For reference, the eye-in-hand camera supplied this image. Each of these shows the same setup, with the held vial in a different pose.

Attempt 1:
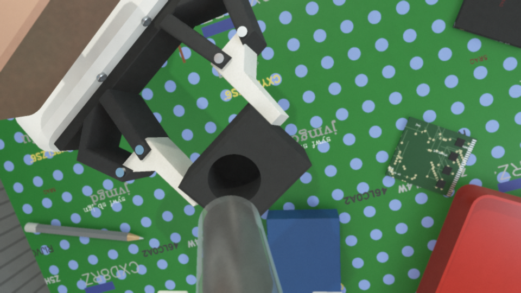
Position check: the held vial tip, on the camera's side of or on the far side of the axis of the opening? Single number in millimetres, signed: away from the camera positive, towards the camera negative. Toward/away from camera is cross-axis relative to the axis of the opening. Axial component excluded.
5.0
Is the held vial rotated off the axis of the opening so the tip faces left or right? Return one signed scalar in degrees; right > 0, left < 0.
-8
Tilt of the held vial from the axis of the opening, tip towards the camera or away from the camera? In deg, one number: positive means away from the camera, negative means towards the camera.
-1
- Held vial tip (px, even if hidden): [229, 222]
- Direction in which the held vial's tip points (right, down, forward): [-0.15, -0.30, 0.94]

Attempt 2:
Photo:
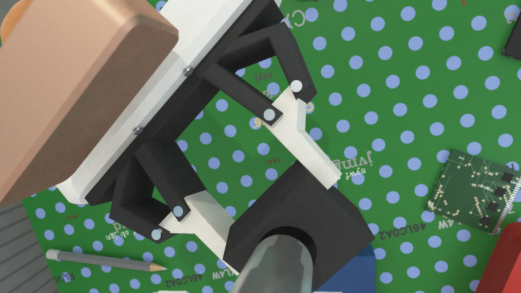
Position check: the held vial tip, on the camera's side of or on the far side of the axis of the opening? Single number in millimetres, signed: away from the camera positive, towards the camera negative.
-0.5
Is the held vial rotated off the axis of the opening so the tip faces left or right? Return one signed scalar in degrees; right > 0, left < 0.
7
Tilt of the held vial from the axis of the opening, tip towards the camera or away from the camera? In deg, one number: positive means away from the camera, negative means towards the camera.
14
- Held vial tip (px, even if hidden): [282, 264]
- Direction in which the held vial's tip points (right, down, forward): [0.17, -0.01, 0.99]
